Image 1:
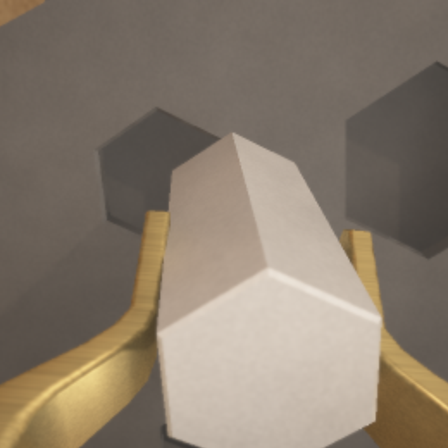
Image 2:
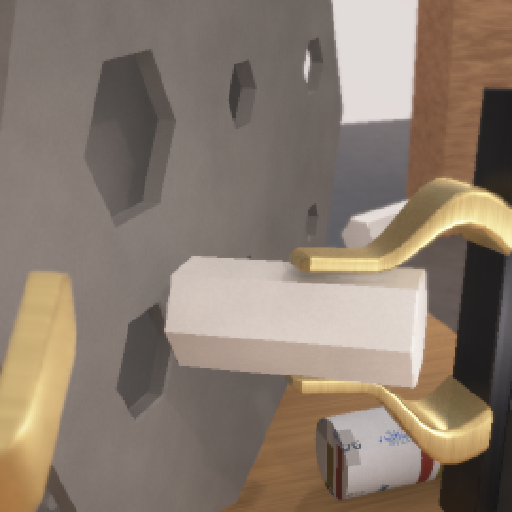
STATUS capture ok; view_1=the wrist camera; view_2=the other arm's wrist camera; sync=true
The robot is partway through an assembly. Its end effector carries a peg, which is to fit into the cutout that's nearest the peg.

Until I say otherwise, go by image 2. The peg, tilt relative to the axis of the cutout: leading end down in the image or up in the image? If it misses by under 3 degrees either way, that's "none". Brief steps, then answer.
Leading end at [183, 310]
50 mm back along its center line: [381, 325]
If it were straight, that would be at [376, 339]
The difference has a component of 15.4 px up in the image
At about 4.27 px/mm, that's 15.4 / 4.27 = 3.6 mm
Its tail end leans asin(3.6 / 50) = 4° that way, so its leading end points down in the image
Final answer: down
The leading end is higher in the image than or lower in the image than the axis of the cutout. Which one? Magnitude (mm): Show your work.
Leading end at [183, 310], cutout at [148, 361]
Gap along the axis ≈ 10.0 mm
Pushed straight in, it lands at [149, 304]
Its miss has a component of 56.0 px up in the image
Scale that way ≈ 3.88 px/mm
Offset = 56.0 / 3.88 = 14.4 mm
Final answer: higher, 14.4 mm
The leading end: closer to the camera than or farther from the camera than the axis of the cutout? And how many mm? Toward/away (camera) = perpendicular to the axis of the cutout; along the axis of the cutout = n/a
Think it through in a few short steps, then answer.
Image 2: leading end at [183, 310], cutout at [148, 361]
Image 1: leading end at [234, 199], cutout at [163, 183]
Let g be the gap along the axis, d the offset away from image 2's camera, and s the offset downward in image 2
s ≈ -14.4 mm
In image 2 it looks 6.4 mm out along the axis: 0.89 g + 0.45 d + 0.02 s = 6.4
In image 1 it looks -2.0 mm out along the axis: 0.23 g + 0.97 d - 0.04 s = -2.0
Solving: g = 10.1 mm, d = -5.0 mm
Final answer: closer, 5.0 mm
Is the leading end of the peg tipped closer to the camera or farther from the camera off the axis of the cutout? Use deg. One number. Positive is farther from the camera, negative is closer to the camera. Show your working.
If it were straight, the peg would be seen about 65° from end-on
It's seen about 69° from end-on
Its tail end leans 69 - 65 = 4° farther from the camera, so its leading end points closer to the camera
Final answer: -4
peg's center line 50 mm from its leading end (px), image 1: [262, 335]
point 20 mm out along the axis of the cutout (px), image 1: [154, 206]
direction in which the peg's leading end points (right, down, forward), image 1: [-0.04, -0.39, 0.92]
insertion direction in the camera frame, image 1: [-0.01, -0.30, 0.96]
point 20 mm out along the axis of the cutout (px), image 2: [218, 373]
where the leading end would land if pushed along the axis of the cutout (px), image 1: [233, 187]
